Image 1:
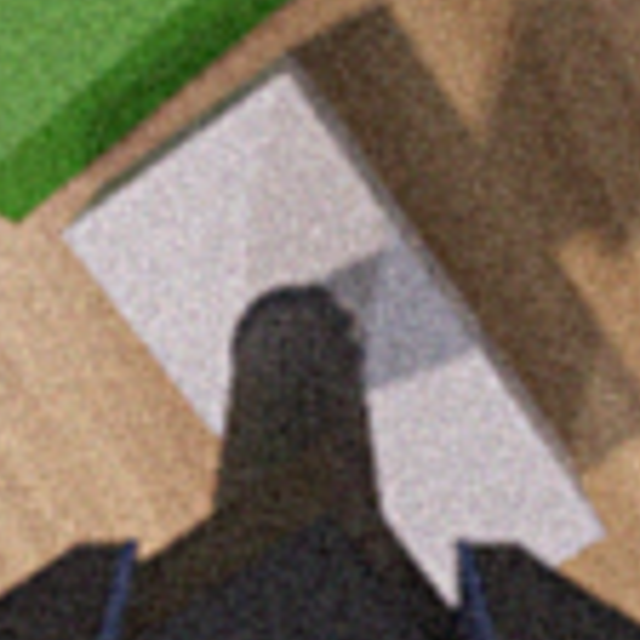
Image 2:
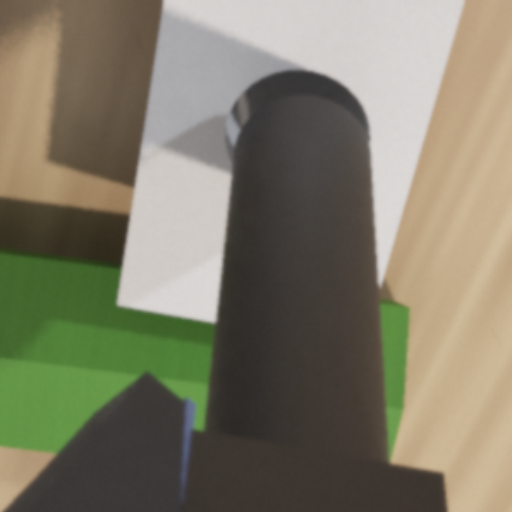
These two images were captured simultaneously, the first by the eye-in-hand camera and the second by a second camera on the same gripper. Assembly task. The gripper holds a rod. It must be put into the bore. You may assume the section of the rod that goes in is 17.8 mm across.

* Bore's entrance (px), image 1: (299, 351)
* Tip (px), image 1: (297, 370)
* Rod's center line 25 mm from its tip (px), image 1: (297, 429)
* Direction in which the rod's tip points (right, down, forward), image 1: [0.00, -0.34, 0.94]
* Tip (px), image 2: (302, 159)
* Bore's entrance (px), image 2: (297, 138)
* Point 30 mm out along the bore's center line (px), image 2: (295, 257)
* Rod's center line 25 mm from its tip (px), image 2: (299, 262)
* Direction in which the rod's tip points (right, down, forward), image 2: [0.02, -0.62, 0.78]
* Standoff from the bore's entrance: 7 mm
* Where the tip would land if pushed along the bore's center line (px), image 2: (302, 135)
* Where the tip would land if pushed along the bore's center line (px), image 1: (297, 356)
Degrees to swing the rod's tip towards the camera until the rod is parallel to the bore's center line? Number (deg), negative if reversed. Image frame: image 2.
0
